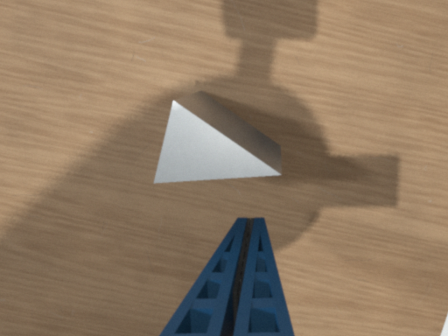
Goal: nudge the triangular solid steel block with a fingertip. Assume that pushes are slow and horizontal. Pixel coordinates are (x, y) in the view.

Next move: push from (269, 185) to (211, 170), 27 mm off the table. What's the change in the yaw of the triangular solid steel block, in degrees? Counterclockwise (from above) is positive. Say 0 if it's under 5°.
0
